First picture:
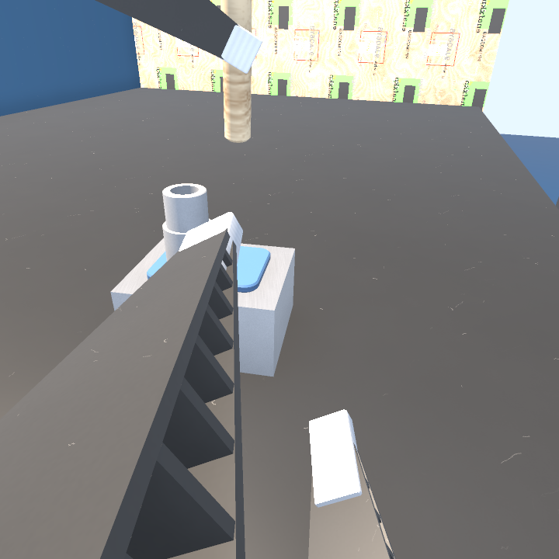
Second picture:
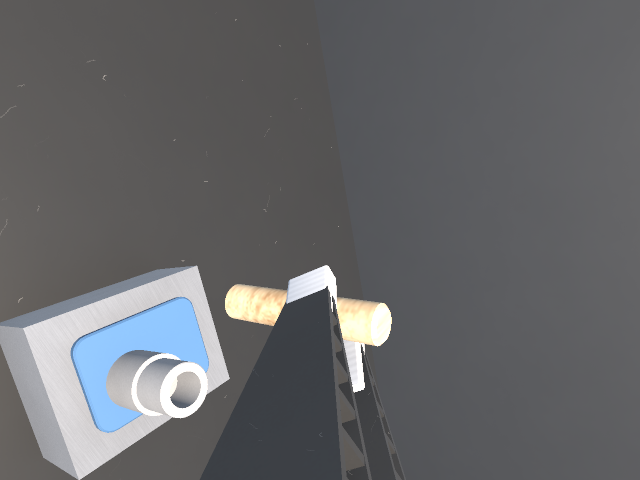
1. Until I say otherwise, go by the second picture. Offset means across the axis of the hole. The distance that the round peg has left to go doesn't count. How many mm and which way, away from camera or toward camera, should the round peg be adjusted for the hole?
2 mm toward the camera.

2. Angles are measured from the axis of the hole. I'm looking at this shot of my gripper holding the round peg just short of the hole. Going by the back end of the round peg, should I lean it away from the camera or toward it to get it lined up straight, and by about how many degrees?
Toward the camera, 8°

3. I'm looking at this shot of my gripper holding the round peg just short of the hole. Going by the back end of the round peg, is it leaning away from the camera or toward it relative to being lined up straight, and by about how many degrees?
Away from the camera, 8°

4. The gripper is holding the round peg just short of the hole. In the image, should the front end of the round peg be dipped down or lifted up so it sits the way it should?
down

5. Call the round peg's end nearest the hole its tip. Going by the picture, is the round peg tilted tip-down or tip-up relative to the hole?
tip-up

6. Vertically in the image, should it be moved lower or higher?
Lower

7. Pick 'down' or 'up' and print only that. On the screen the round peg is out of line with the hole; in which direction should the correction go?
down
